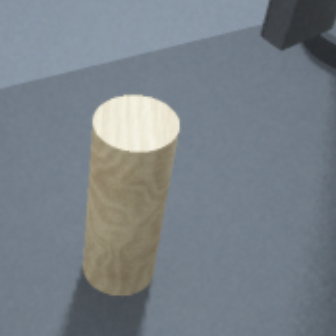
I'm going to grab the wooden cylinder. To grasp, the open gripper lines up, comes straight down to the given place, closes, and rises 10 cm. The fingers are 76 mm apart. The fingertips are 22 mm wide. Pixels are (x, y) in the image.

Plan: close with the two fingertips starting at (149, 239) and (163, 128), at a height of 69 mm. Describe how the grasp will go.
It's held firmly, and lifts cleanly.
